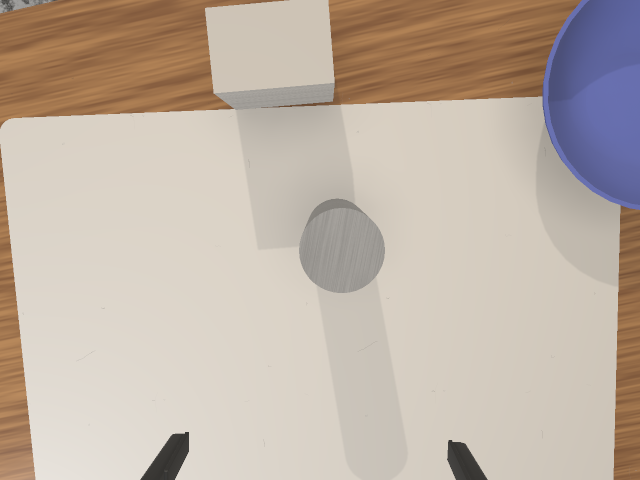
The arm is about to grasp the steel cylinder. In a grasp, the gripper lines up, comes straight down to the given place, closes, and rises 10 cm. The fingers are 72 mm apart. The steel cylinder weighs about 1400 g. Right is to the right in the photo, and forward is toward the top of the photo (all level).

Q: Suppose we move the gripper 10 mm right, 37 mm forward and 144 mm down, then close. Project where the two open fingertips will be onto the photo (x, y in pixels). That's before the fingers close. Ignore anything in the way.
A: (273, 244) and (408, 248)

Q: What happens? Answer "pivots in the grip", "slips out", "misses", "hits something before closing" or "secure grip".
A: secure grip

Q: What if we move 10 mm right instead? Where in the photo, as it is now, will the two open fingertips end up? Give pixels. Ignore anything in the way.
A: (224, 441) and (483, 449)

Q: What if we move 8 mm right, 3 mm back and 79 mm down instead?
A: (255, 357) and (425, 362)
